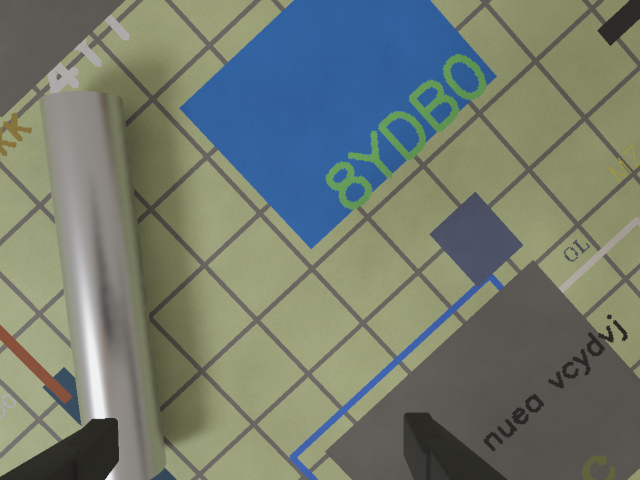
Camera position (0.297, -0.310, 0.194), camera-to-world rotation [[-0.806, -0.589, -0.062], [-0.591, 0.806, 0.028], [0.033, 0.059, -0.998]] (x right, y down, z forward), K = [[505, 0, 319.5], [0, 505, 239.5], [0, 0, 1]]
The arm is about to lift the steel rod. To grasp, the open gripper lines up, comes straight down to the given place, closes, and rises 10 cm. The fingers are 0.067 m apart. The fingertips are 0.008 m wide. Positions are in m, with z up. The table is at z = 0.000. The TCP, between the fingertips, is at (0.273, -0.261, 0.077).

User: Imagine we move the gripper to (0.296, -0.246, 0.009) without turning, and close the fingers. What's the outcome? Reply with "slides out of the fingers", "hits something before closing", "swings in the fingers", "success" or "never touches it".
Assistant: hits something before closing

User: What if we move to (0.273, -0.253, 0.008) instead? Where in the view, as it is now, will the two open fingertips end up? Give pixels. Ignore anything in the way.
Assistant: (173, 373) and (354, 370)

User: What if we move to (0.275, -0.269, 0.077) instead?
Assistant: (130, 409) and (414, 404)

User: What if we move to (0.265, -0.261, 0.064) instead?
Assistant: (162, 435) and (417, 430)

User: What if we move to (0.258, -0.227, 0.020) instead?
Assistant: (157, 467) and (348, 463)

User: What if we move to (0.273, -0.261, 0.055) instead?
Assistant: (147, 404) and (387, 399)

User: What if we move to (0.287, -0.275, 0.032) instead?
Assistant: (159, 317) and (367, 314)
